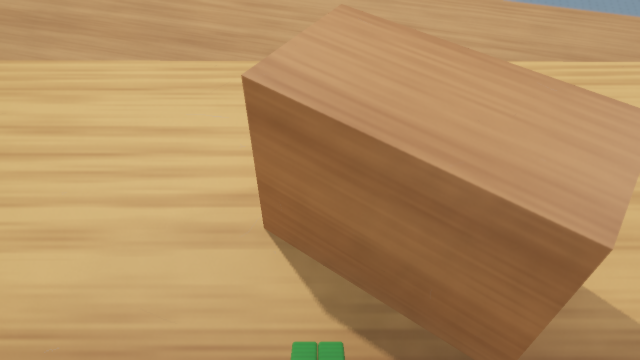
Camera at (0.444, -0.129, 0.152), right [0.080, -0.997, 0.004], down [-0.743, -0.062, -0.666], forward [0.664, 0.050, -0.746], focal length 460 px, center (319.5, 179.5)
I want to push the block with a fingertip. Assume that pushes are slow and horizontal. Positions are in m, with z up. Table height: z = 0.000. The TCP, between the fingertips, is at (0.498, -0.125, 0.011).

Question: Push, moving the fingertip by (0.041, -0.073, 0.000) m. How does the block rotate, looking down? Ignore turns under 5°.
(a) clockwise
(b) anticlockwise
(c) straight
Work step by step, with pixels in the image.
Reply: The push goes from (317, 352) to (532, 255).
In the image, it goes mostly right.
The center of mass is at (418, 183). Projected to the push's height, it's at (407, 229).
The push's line passes below the center of mass.
Pushing right, below the center of mass, turns it counterclockwise.
Answer: b
